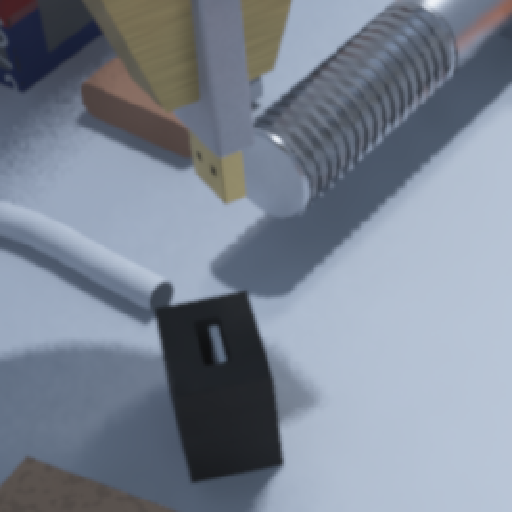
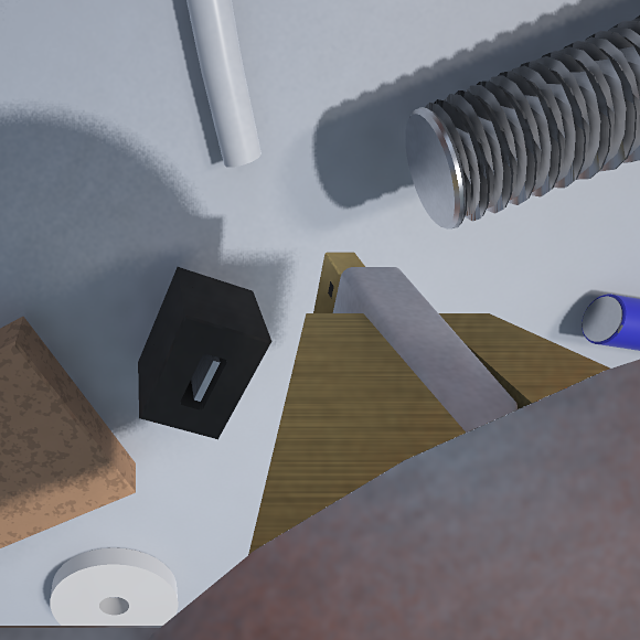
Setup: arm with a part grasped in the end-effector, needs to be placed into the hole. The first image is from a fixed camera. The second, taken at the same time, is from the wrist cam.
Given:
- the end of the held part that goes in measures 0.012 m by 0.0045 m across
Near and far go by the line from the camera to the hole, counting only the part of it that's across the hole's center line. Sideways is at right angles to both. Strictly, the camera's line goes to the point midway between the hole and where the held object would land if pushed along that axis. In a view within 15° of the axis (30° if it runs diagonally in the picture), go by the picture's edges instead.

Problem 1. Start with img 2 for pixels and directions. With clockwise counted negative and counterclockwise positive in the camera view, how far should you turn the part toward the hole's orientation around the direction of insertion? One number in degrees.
-19°
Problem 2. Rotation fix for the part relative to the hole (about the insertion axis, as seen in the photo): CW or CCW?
CW
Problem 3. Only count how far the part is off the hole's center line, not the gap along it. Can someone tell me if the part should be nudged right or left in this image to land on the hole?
It should be nudged left.
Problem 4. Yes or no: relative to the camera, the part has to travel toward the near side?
No
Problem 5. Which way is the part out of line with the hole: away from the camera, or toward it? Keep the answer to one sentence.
It is out of line toward the camera.
